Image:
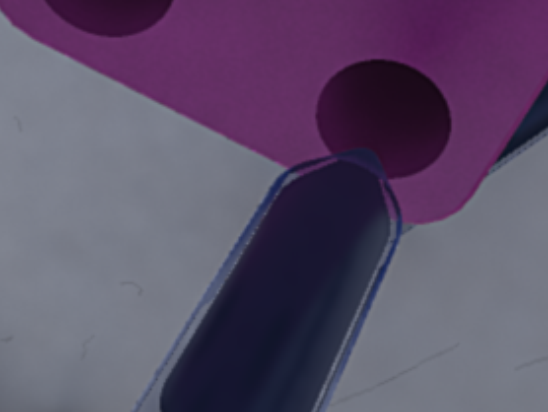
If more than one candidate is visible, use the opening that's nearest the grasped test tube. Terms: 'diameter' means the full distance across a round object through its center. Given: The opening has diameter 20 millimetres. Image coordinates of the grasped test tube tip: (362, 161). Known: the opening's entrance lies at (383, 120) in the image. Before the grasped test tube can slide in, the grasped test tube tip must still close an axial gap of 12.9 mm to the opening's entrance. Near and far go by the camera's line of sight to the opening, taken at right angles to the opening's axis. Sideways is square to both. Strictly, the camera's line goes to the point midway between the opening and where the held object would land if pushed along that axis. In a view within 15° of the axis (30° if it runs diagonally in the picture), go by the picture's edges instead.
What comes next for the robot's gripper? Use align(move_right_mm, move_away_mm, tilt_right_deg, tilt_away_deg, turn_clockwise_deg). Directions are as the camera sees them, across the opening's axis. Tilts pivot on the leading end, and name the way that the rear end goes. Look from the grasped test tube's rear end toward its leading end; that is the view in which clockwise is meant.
align(-0.1, -0.3, 0, 0, 0)
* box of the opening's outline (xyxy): [315, 59, 451, 178]
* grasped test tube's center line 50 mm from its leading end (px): (255, 367)
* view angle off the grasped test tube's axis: 31 degrees
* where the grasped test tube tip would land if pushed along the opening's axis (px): (383, 121)
